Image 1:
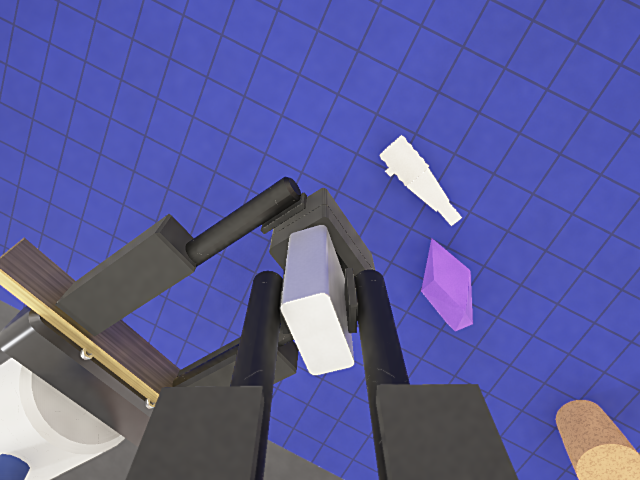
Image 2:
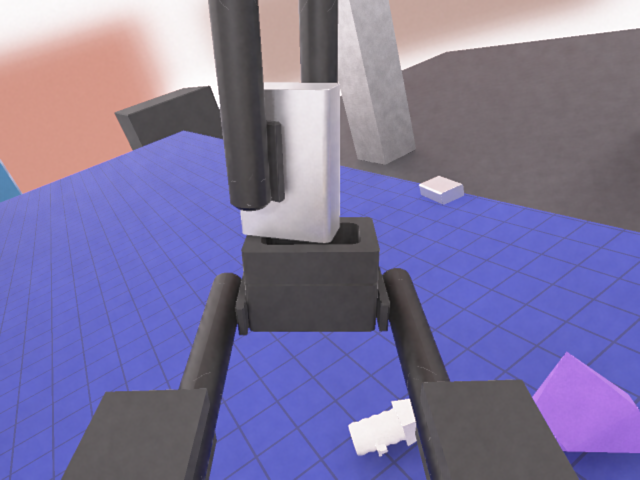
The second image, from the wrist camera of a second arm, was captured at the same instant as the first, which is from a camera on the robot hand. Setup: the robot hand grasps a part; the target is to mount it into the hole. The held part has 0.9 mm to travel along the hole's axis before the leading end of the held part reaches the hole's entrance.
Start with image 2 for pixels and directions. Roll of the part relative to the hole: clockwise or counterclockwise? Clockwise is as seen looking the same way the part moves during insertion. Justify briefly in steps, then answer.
Across its leading end, its midline runs from [249, 225] to [335, 233]
Matched to the hole, that would run from [246, 230] to [337, 228]
So it's rolled about 15° clockwise
Final answer: clockwise

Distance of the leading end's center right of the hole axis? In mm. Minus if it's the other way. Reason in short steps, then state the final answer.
Leading end at [291, 229], hole at [311, 233]
Gap along the axis ≈ 0.9 mm
Pushed straight in, it lands at [291, 232]
Its miss has a component of 19.6 px left
Scale that way ≈ 3.84 px/mm
Offset = 19.6 / 3.84 = 5.1 mm
Final answer: -5.1

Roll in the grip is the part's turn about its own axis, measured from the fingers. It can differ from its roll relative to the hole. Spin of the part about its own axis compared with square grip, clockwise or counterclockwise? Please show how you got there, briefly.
Across its leading end, its midline runs from [249, 225] to [335, 233]
Square in the fingers, that would run from [256, 220] to [330, 239]
So it's rolled about 17° counterclockwise
Final answer: counterclockwise

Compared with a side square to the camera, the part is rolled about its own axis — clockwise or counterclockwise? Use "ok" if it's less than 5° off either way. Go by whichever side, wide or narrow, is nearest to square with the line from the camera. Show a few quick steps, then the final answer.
Across its leading end, its midline runs from [249, 225] to [335, 233]
Square to the camera, that would run from [245, 231] to [336, 227]
So it's rolled about 20° clockwise
Final answer: clockwise

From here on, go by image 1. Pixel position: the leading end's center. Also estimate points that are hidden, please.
[318, 261]

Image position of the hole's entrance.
[326, 272]

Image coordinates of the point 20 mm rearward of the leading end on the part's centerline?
[318, 299]

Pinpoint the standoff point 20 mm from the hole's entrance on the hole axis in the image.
[327, 311]

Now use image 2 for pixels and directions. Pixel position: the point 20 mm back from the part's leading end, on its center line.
[287, 153]

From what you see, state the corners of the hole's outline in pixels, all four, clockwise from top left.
[265, 223], [358, 222], [362, 244], [259, 245]

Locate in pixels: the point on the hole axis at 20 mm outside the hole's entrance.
[309, 157]

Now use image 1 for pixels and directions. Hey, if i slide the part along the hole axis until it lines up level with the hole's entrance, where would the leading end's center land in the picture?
[318, 259]
